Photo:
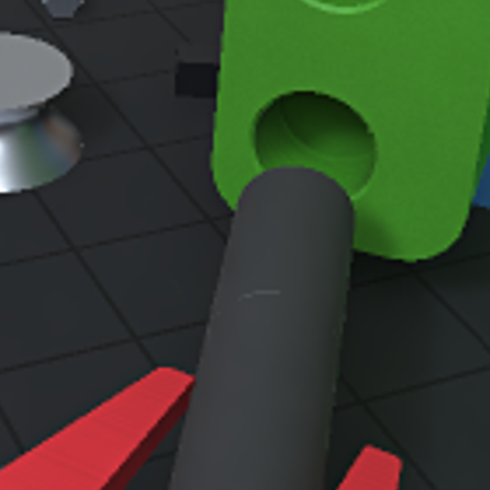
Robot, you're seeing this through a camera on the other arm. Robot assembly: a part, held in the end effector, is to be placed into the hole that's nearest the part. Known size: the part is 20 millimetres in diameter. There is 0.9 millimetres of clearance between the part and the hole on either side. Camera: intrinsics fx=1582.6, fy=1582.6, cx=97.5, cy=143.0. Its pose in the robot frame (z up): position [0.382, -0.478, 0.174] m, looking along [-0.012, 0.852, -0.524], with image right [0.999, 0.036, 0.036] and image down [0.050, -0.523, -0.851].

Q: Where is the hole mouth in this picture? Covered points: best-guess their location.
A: [312, 151]
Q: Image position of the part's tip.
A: [295, 216]
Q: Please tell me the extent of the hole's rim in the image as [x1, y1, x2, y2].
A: [252, 95, 374, 204]
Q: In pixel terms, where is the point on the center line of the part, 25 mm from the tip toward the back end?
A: [279, 305]
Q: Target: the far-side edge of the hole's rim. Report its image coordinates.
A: [288, 196]
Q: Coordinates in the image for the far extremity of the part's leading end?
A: [272, 260]
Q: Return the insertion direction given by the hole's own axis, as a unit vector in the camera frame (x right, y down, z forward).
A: [0.37, -0.48, 0.80]
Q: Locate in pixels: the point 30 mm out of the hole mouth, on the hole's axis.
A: [263, 242]
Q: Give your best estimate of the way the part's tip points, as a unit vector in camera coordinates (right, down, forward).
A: [0.20, -0.51, 0.84]
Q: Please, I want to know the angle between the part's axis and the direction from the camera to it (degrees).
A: 34
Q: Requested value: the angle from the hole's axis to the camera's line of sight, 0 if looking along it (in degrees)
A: 33
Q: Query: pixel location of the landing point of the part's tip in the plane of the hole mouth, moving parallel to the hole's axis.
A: [317, 174]
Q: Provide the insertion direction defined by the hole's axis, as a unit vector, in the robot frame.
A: [0.33, 0.94, 0.00]
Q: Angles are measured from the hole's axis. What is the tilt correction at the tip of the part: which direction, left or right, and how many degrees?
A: Right, 9°
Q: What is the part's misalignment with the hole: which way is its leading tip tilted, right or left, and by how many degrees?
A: Left, 9 degrees
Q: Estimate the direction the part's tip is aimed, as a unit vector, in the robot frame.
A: [0.17, 0.99, 0.00]
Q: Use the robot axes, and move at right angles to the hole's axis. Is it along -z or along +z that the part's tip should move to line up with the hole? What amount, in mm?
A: 4.4 mm +z
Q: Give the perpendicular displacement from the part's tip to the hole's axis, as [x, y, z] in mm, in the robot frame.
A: [-1.3, 0.5, 4.4]
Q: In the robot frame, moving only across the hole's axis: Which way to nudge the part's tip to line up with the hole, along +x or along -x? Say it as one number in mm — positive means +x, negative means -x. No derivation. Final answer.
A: -1.3
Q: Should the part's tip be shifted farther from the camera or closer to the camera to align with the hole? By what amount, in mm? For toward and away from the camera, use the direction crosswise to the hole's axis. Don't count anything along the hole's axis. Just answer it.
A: 3.8 mm closer
